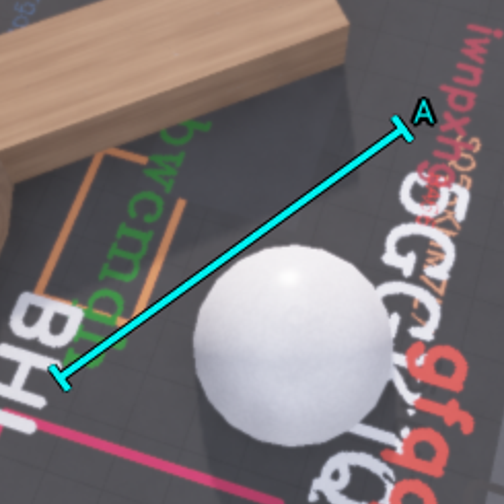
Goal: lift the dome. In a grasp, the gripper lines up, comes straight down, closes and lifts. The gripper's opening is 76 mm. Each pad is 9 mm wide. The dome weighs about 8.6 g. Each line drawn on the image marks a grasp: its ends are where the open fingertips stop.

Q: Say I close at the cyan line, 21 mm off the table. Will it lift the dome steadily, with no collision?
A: No.
